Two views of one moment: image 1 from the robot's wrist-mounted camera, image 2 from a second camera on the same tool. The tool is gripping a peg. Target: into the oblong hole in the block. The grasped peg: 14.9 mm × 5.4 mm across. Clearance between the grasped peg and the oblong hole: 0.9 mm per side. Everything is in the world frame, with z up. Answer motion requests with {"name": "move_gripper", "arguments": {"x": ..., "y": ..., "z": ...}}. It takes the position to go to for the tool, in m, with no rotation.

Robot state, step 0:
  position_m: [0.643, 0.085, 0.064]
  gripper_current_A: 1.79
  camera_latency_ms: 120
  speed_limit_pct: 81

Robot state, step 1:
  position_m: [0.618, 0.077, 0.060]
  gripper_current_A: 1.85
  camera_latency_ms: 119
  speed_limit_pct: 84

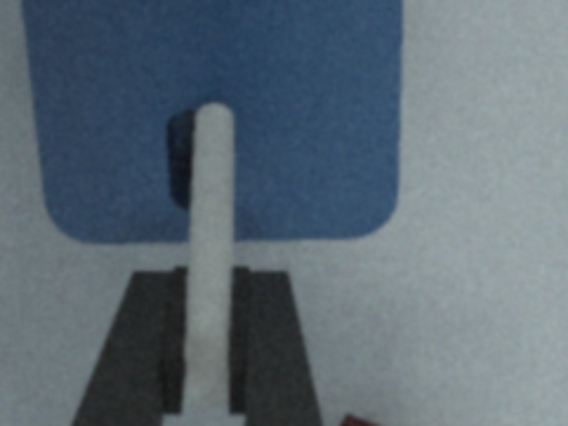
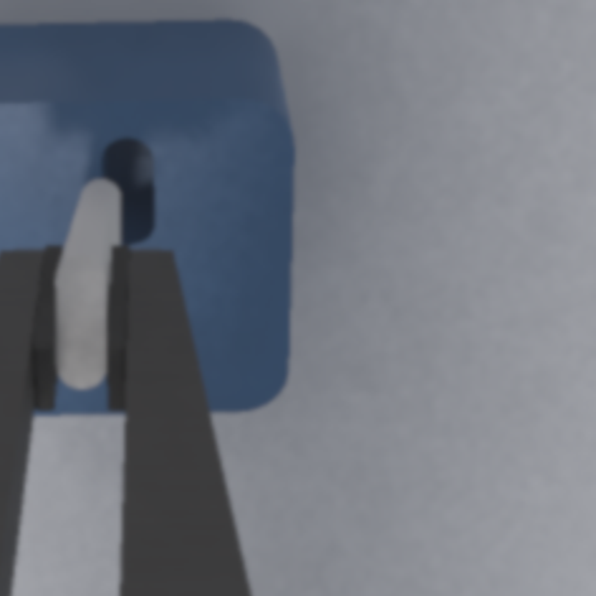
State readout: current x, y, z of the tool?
[0.618, 0.077, 0.060]
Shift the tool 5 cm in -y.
{"name": "move_gripper", "arguments": {"x": 0.618, "y": 0.027, "z": 0.060}}
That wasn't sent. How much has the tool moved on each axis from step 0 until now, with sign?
[-0.025, -0.008, -0.004]
